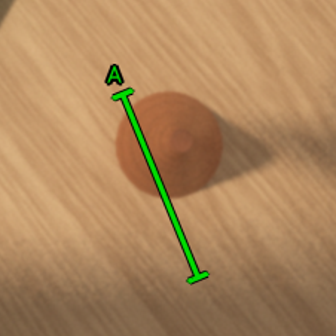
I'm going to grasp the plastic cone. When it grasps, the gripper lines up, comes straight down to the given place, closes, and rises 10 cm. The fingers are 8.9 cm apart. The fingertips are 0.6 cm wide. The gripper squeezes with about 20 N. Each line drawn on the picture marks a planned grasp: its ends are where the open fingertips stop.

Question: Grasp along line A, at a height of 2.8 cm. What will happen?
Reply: A finger catches its edge, and pushes it aside.
